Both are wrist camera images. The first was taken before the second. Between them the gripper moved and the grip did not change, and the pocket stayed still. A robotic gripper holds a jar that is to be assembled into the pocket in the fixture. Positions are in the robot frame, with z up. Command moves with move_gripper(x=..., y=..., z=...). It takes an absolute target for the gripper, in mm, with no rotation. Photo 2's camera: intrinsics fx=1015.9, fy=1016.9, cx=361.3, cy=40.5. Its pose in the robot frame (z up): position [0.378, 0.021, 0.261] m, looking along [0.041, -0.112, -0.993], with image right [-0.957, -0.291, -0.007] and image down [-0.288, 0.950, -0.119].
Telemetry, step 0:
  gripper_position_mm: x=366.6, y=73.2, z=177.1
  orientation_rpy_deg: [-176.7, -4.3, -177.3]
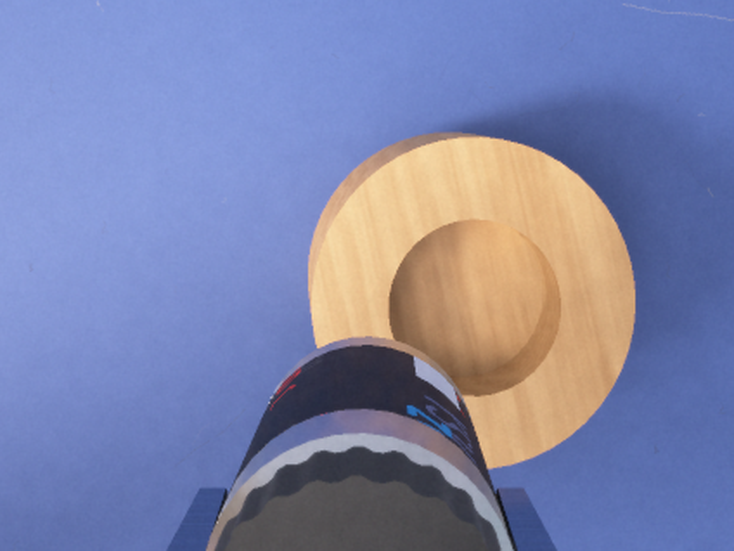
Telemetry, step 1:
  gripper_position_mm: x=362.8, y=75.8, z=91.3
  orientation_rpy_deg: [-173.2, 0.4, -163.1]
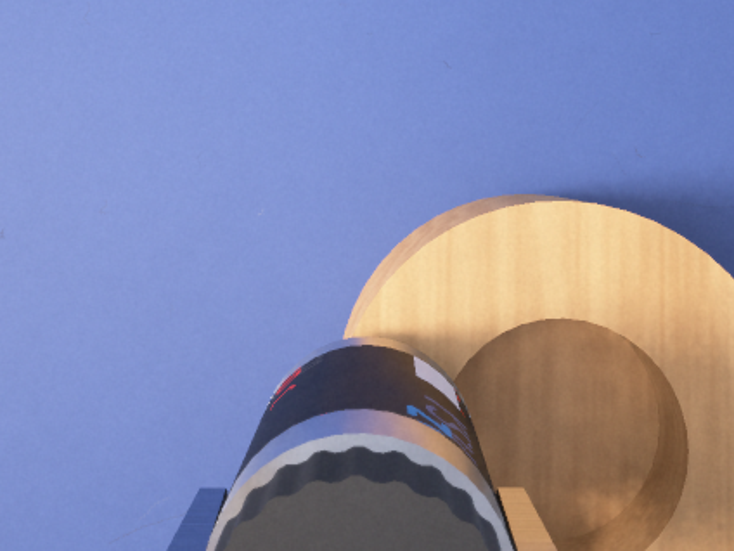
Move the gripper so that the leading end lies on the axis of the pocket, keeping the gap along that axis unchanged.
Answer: move_gripper(x=324.7, y=65.5, z=91.3)

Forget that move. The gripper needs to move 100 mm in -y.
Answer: move_gripper(x=362.8, y=-24.2, z=91.3)

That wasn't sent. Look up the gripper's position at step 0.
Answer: x=366.6, y=73.2, z=177.1
